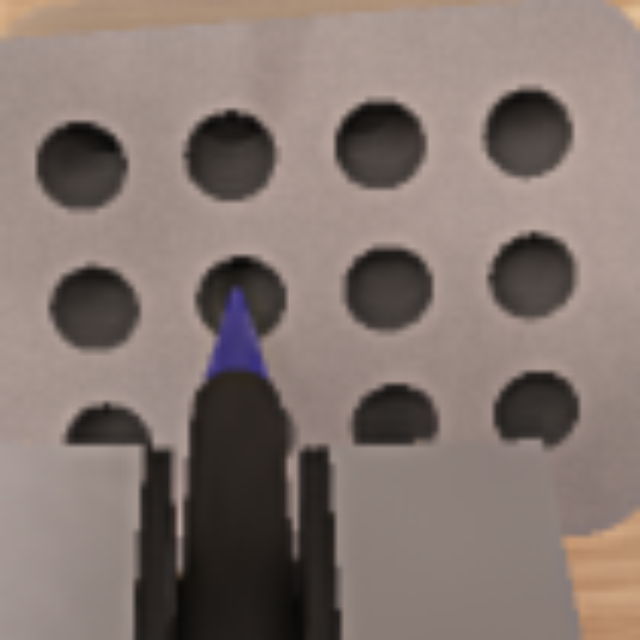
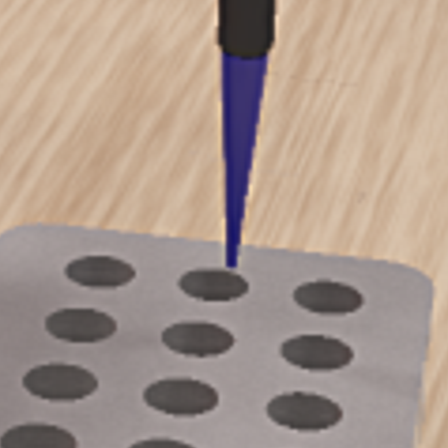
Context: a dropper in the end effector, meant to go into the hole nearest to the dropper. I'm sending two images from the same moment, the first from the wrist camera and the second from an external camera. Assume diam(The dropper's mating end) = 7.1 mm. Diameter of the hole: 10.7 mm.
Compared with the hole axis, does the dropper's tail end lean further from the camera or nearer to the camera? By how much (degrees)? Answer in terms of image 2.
0 degrees
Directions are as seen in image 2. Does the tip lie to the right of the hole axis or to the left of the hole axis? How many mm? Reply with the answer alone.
4.2 mm right
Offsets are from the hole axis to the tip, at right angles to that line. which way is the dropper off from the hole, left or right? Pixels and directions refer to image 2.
right
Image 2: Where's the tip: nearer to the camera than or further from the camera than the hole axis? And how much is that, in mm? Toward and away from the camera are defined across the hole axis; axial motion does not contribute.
0.2 mm nearer
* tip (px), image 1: [236, 295]
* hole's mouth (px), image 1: [241, 299]
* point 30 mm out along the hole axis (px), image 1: [242, 387]
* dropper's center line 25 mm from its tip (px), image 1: [236, 372]
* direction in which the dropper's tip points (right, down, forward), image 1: [0.00, -0.11, 0.99]
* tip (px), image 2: [231, 267]
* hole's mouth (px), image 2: [197, 338]
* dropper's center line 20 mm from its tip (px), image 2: [239, 141]
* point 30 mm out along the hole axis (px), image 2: [208, 152]
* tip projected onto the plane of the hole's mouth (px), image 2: [226, 341]
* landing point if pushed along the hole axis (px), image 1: [236, 265]
